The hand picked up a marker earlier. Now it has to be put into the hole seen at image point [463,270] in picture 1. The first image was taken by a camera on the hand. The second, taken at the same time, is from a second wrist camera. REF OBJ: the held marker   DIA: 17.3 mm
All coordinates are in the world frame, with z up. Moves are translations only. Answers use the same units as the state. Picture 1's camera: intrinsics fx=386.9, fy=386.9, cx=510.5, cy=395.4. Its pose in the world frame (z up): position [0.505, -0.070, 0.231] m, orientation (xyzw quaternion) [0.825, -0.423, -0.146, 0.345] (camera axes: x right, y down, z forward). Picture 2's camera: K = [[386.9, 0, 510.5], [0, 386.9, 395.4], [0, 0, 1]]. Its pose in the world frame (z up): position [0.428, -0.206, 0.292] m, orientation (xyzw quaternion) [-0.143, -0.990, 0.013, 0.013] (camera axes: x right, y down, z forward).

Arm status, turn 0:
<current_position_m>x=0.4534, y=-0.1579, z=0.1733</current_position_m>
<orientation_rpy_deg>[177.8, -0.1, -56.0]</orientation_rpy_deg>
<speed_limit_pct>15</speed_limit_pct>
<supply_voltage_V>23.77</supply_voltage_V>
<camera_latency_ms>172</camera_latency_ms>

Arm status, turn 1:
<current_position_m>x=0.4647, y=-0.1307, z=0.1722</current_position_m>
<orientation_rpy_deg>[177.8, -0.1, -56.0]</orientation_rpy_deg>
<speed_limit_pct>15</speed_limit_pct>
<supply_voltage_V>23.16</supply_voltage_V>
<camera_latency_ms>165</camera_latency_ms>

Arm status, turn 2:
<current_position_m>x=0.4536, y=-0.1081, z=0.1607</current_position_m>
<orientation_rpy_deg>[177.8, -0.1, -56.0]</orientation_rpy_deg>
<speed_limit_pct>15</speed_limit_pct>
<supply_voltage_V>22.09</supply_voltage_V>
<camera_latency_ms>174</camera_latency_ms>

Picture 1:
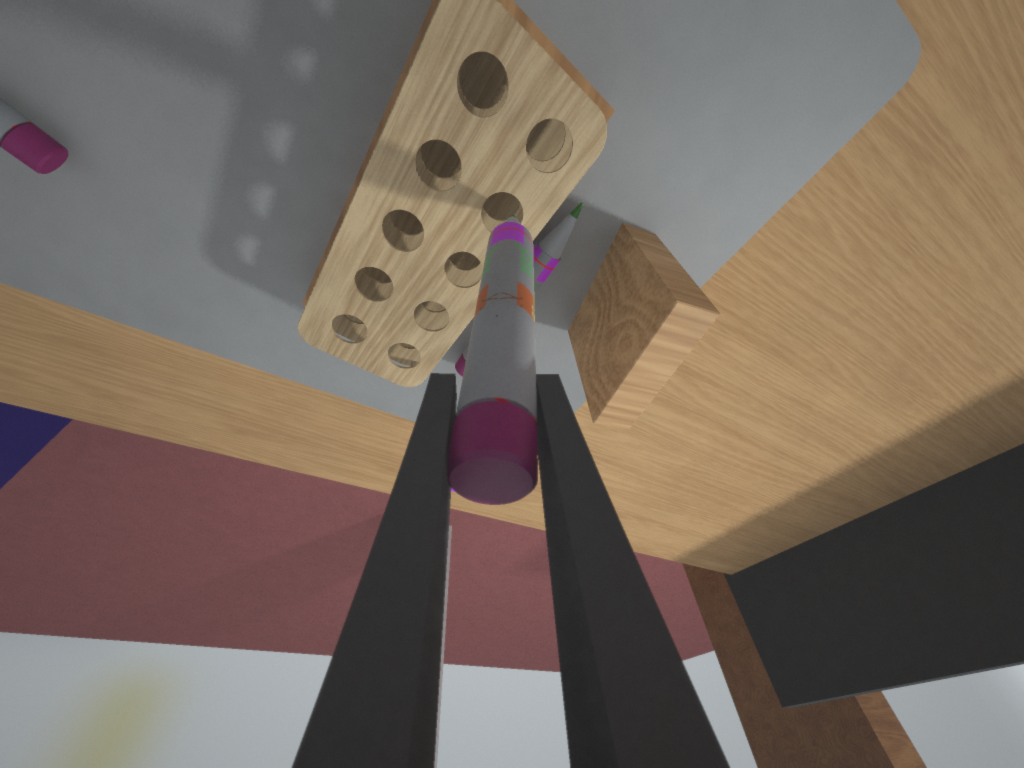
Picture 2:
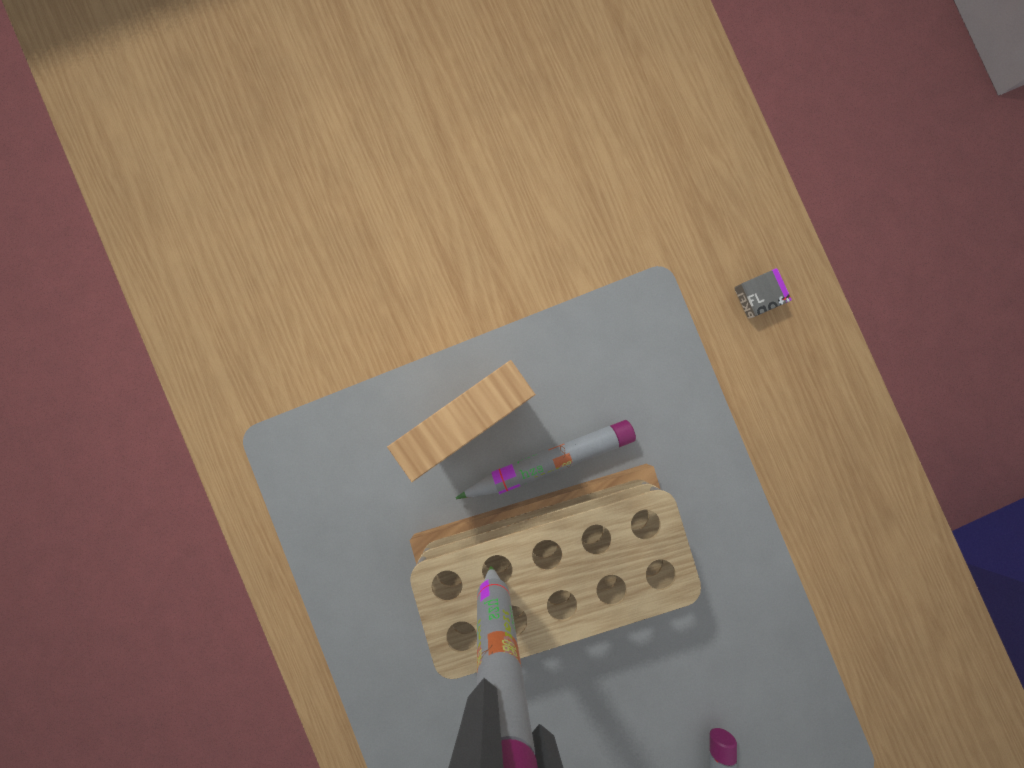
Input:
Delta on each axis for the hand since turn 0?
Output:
x=0.0002, y=0.0498, z=-0.0126
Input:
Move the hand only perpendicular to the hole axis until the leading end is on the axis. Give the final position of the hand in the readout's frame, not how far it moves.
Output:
x=0.4187, y=-0.1044, z=0.1607
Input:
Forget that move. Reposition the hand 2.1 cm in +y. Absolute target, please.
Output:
x=0.4536, y=-0.0871, z=0.1607
